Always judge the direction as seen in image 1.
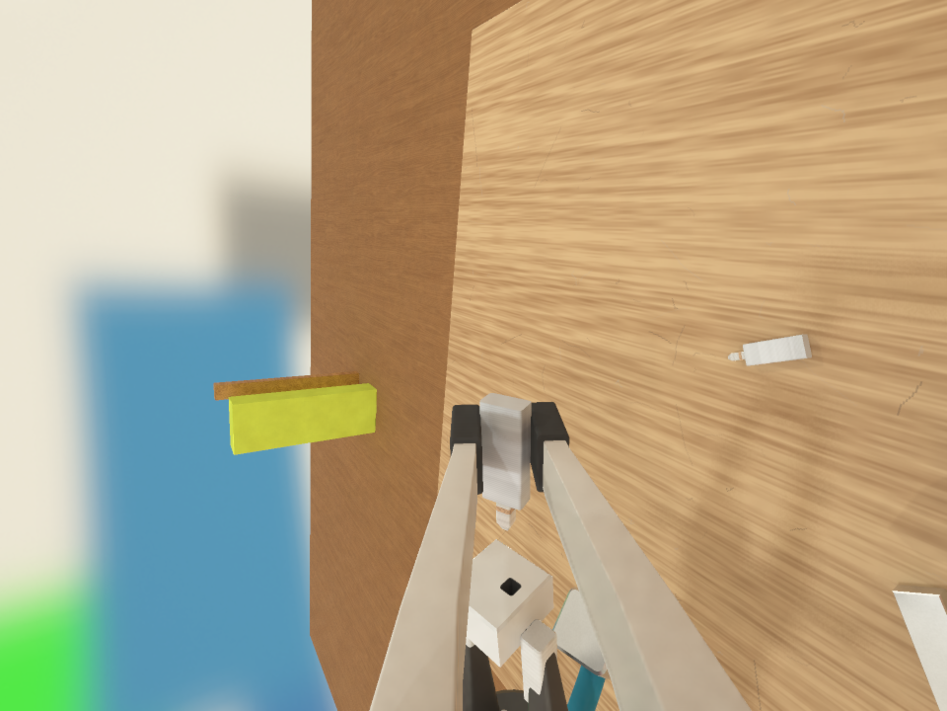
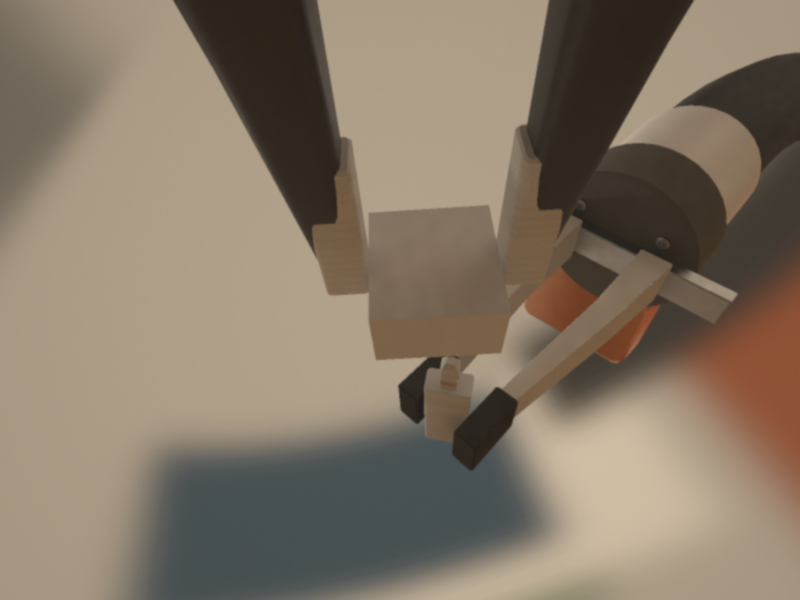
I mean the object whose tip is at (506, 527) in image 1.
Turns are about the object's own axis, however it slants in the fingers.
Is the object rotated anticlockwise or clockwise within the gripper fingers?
Clockwise
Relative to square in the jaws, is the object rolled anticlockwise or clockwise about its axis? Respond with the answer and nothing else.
Clockwise
